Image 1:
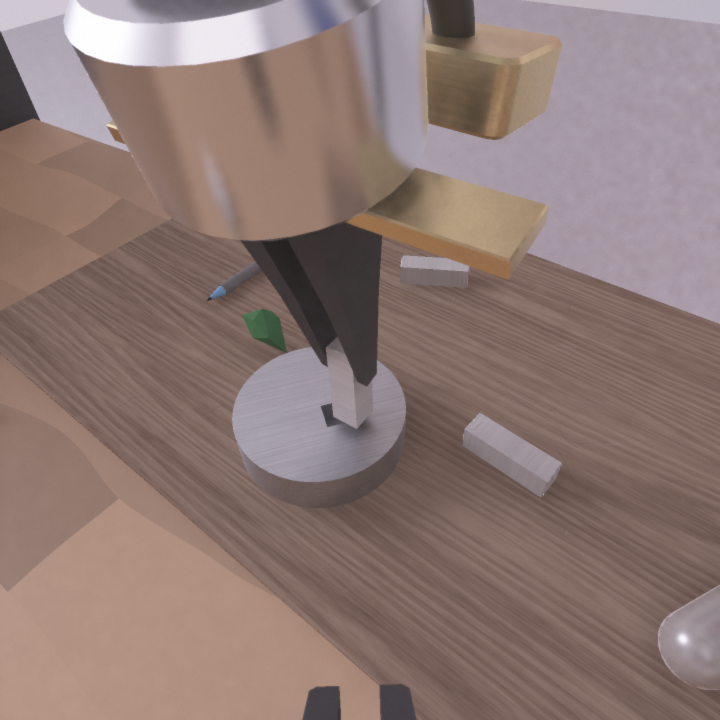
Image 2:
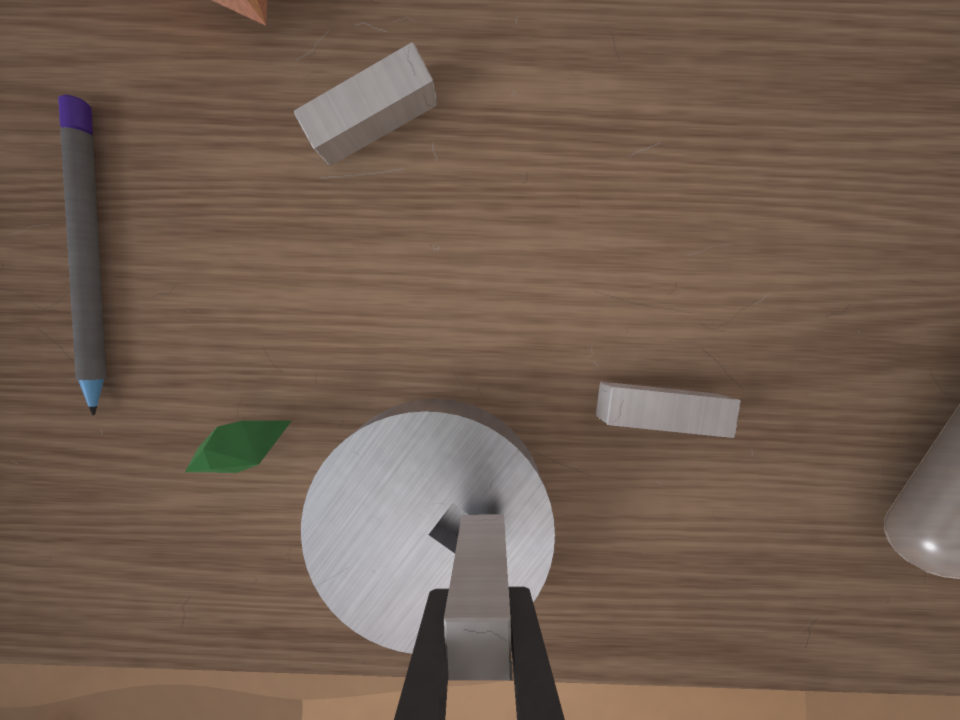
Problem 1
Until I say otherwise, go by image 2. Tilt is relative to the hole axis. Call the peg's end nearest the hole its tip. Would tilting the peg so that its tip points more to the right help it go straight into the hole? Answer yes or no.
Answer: no
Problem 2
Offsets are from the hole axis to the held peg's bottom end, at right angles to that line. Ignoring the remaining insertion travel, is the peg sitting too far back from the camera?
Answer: No.
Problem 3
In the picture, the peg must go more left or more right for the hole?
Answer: More left
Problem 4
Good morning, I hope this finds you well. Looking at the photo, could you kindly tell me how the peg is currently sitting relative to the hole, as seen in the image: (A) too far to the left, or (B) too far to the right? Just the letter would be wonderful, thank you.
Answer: B
